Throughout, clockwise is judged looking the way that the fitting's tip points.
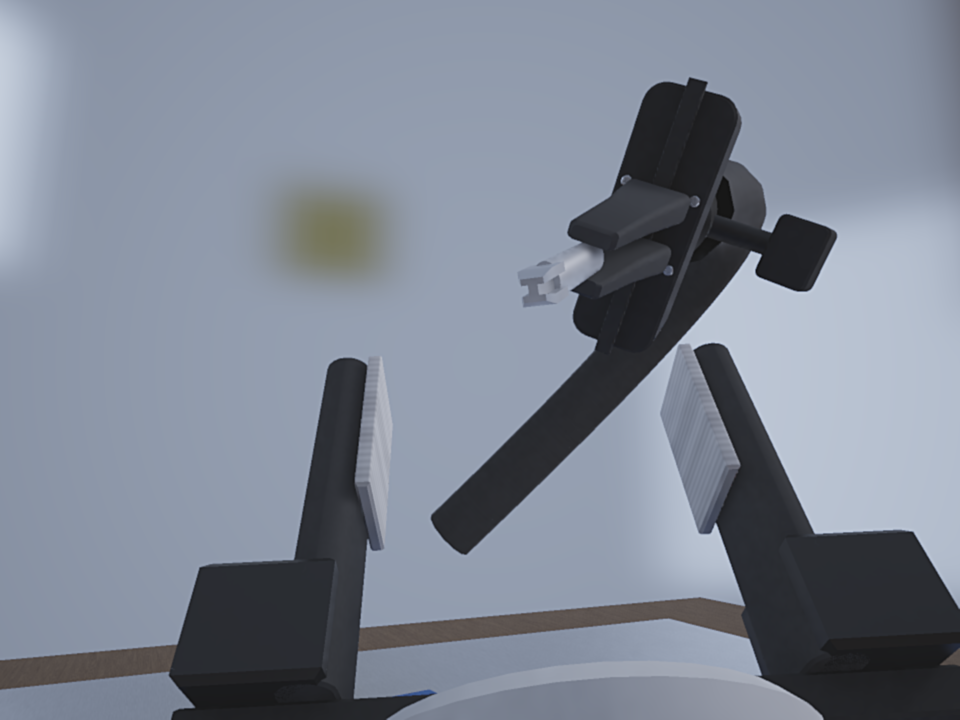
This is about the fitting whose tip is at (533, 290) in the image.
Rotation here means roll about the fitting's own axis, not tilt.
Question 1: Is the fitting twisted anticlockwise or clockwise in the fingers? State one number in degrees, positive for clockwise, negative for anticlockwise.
26
